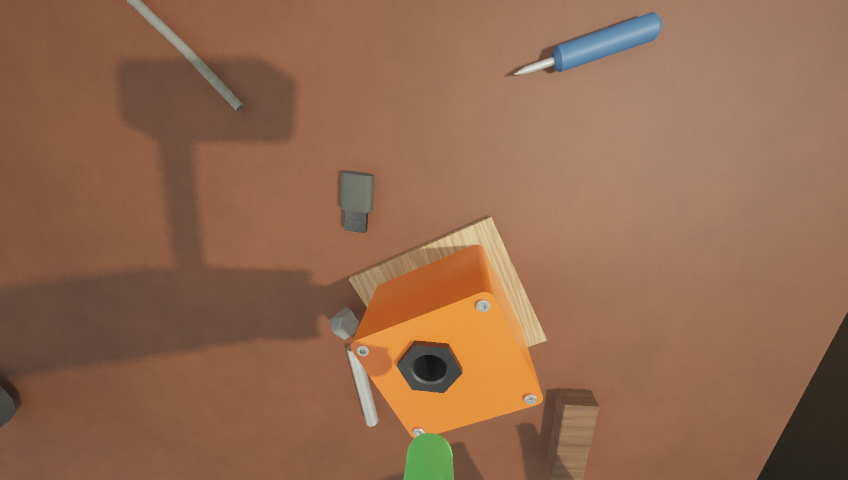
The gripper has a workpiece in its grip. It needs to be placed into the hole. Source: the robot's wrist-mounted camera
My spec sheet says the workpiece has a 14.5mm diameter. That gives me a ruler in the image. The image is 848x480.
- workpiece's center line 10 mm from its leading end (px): (428, 479)
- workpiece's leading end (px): (429, 455)
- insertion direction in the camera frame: [0.07, -0.36, 0.93]
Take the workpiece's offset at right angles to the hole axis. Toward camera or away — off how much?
2.8 mm toward the camera.
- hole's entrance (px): (429, 369)
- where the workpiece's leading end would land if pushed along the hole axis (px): (436, 365)
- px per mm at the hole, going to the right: 2.3
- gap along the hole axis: 39.1 mm
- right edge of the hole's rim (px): (446, 371)
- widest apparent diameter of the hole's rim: 34 px
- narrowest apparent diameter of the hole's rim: 26 px
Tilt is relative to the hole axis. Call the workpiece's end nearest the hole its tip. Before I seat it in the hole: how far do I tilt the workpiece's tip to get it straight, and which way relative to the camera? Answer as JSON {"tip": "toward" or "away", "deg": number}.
{"tip": "toward", "deg": 21.1}
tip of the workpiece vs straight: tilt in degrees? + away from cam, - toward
+21.1°
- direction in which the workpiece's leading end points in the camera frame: [0.03, 0.00, 1.00]
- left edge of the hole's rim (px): (412, 368)
